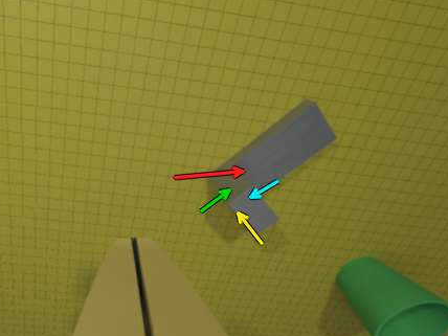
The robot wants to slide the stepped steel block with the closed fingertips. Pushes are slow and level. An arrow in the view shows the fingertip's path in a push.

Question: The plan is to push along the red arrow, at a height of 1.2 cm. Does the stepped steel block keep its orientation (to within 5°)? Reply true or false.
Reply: false
